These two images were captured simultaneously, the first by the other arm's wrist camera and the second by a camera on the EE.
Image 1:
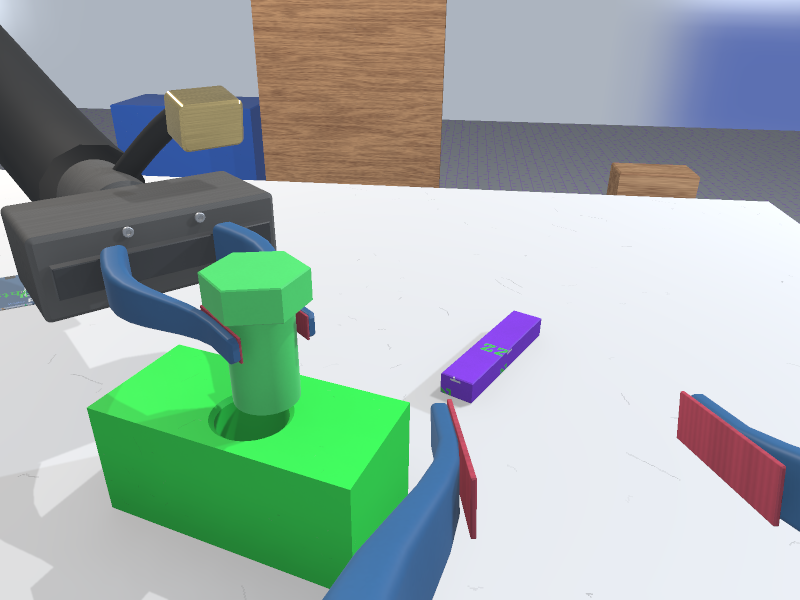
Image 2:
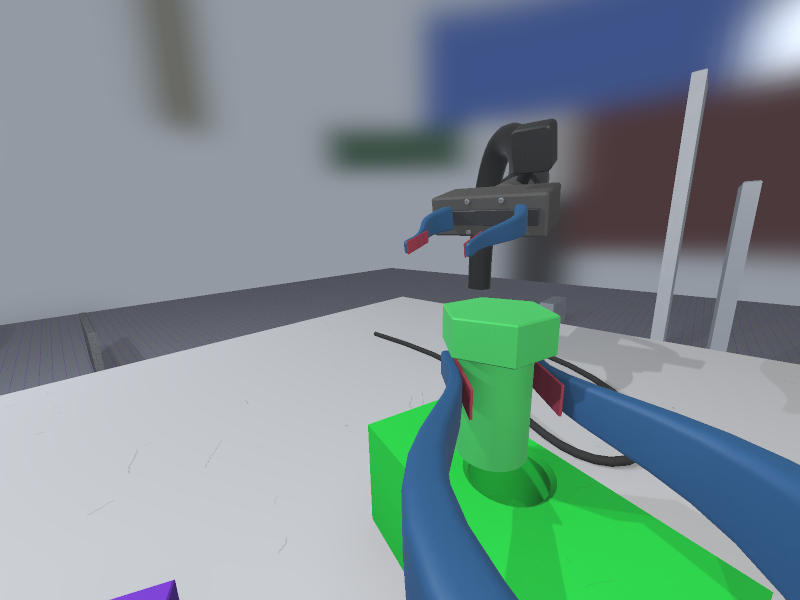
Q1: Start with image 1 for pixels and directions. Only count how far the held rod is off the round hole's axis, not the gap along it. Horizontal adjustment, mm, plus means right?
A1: -6.9 mm

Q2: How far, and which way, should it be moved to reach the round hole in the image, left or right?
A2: 6.9 mm left
